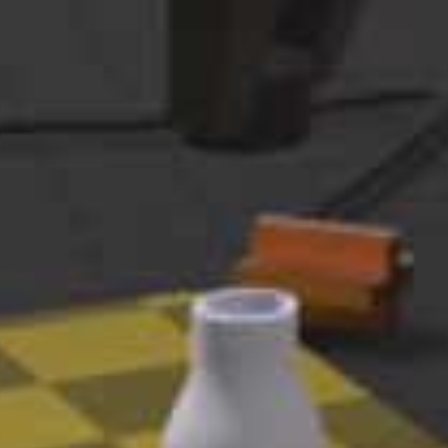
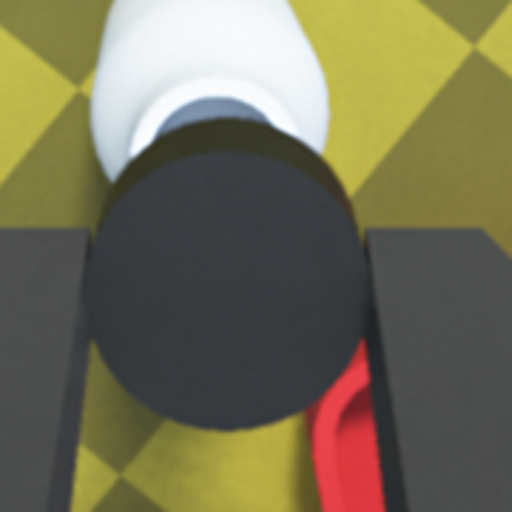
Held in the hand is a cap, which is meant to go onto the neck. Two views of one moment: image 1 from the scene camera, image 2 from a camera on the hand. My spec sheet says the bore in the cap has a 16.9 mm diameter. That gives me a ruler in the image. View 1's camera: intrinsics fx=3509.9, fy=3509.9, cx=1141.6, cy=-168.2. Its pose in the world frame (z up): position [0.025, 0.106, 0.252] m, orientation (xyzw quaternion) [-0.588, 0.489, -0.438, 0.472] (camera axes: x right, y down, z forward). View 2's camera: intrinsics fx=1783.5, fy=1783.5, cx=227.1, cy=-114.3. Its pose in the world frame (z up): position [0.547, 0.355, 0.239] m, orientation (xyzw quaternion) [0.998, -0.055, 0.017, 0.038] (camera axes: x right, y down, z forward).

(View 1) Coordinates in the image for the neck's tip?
(245, 303)

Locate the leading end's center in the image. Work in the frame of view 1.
(246, 135)

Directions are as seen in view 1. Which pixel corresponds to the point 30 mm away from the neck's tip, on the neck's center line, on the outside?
(247, 124)

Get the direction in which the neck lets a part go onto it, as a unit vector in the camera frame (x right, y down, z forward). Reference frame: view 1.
[-0.05, 0.98, 0.17]

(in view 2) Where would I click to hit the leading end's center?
(227, 244)

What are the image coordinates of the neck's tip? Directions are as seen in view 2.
(216, 164)

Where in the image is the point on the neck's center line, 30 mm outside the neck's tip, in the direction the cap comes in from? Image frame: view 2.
(228, 253)

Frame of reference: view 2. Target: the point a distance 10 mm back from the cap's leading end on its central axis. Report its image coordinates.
(227, 282)

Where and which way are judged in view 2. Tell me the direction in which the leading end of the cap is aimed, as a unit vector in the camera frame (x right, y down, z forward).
[0.00, -0.08, 1.00]

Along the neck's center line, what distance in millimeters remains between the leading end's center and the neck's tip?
28.2 mm

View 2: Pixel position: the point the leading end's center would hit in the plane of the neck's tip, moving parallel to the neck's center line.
(216, 163)

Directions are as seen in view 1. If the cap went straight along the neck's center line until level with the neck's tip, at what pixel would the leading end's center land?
(244, 303)

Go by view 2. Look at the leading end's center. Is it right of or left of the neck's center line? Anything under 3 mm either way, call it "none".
none

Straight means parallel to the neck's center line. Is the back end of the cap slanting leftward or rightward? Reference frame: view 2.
It slants leftward.

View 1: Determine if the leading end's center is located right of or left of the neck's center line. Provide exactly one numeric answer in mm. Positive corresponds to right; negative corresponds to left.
-0.2
